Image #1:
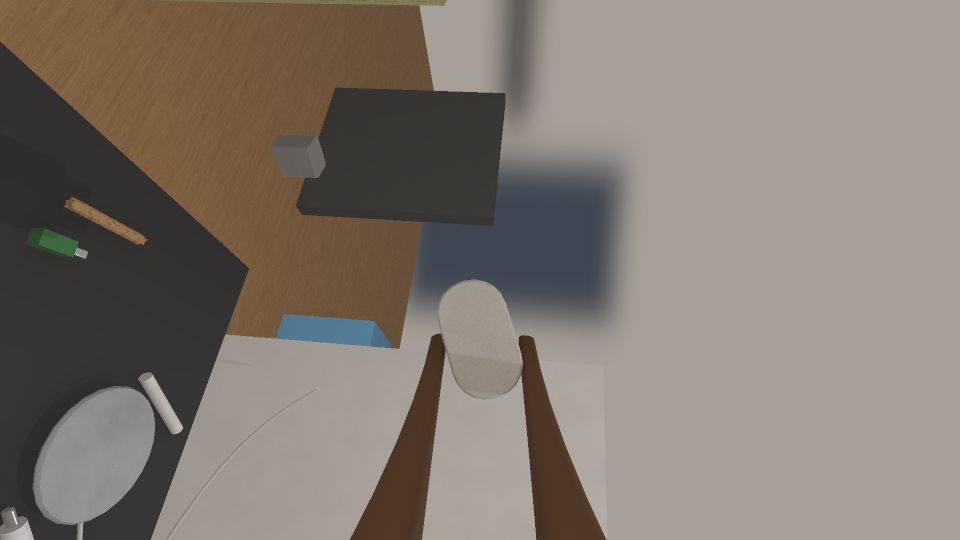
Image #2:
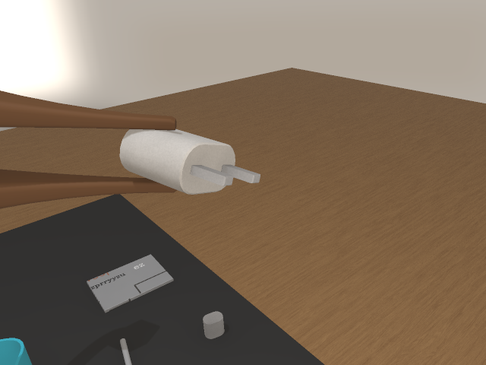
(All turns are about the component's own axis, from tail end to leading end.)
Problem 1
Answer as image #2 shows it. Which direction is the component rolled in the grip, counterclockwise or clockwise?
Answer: clockwise
